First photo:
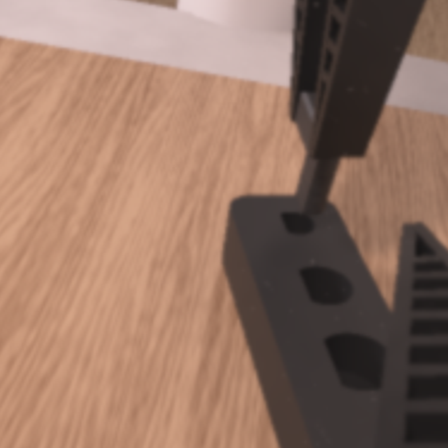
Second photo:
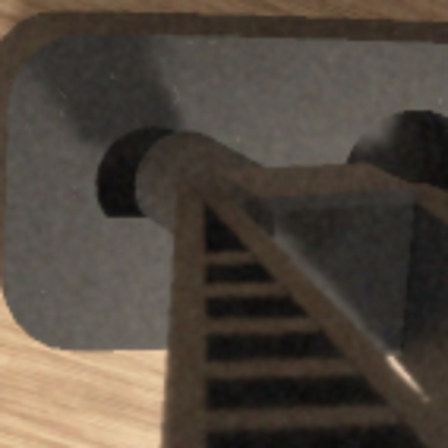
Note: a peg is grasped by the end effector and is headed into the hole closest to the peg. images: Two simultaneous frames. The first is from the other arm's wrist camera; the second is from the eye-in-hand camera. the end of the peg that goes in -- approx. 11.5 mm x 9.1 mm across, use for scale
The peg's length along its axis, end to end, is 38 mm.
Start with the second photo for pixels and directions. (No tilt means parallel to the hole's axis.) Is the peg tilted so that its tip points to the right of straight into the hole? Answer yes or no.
no

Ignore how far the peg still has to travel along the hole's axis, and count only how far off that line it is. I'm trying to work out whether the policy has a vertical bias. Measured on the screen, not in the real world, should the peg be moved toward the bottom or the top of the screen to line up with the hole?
Bottom

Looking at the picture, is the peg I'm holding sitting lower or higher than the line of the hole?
higher

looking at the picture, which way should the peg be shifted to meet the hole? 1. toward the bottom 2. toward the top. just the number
1

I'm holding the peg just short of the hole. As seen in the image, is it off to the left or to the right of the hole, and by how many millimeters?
To the right, 1.7 mm

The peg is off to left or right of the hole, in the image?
Right

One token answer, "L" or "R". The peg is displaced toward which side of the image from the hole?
R
